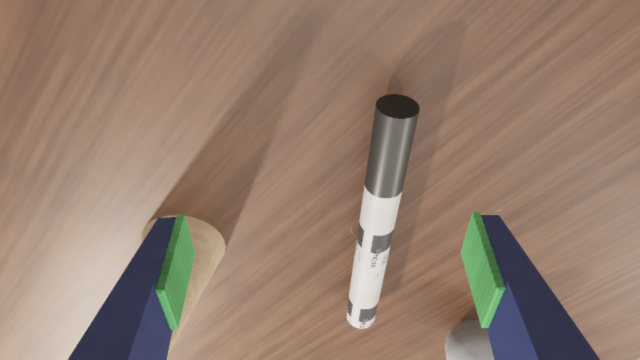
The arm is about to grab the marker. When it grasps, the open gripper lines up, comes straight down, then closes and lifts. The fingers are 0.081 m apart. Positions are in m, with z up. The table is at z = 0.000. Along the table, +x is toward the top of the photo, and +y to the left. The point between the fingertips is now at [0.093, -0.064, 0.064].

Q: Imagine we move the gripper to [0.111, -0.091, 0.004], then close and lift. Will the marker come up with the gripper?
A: No.

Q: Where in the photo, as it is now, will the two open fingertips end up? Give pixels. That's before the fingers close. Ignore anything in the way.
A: [288, 71] and [514, 70]

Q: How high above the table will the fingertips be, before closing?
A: 0.004 m

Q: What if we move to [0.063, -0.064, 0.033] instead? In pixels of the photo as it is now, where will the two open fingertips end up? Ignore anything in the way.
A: [219, 223] and [432, 221]

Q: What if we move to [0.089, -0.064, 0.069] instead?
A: [189, 253] and [467, 251]

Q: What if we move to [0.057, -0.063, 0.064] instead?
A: [205, 302] and [442, 301]

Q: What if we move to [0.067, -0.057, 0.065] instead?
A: [181, 287] and [428, 286]
